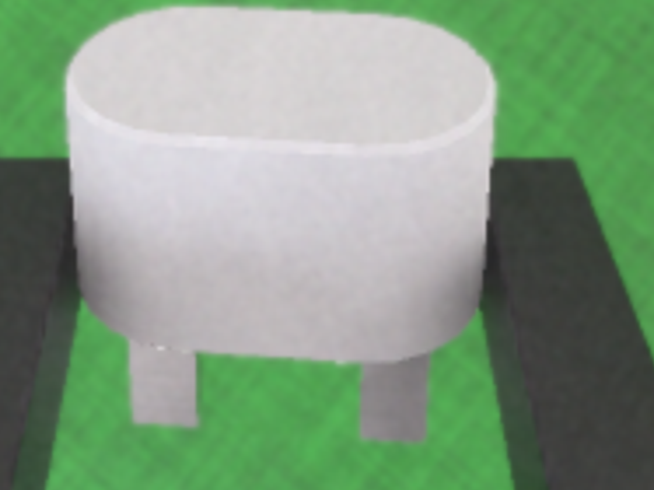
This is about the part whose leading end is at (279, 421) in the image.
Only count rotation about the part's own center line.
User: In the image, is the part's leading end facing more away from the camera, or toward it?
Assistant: away

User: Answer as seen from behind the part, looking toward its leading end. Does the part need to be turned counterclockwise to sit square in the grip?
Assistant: yes

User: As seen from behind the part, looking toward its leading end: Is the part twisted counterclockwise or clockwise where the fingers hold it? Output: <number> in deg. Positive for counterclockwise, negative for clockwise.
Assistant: -5.5

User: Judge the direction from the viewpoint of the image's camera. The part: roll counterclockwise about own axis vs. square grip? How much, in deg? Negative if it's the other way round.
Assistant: -5.5

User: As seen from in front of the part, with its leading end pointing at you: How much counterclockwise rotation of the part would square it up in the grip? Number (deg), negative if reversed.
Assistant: -5.5
